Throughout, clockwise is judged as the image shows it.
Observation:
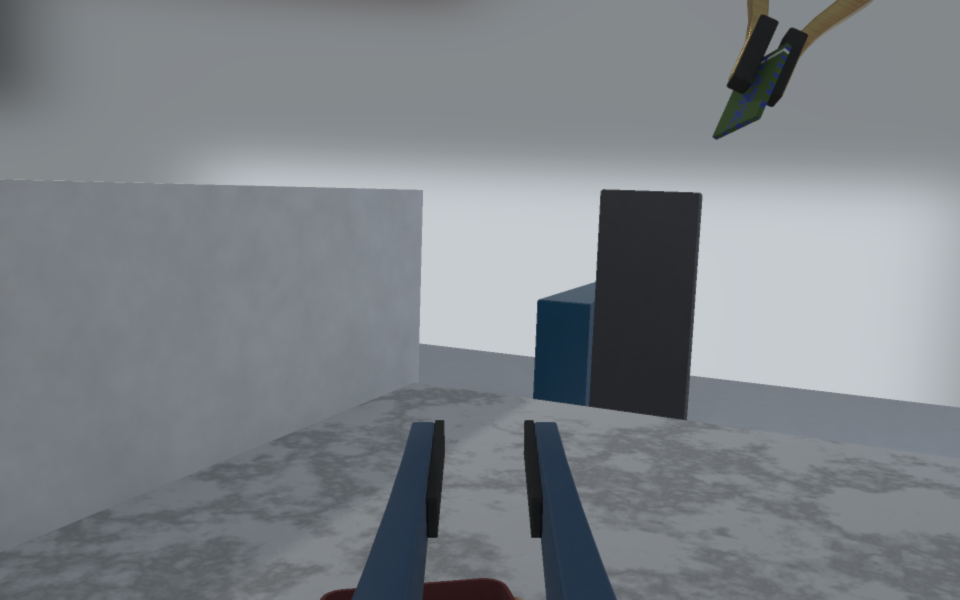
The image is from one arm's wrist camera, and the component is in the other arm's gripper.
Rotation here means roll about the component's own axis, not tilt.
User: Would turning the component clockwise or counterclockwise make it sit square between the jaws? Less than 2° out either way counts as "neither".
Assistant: Counterclockwise
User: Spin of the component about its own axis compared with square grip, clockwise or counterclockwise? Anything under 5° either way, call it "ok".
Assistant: Clockwise
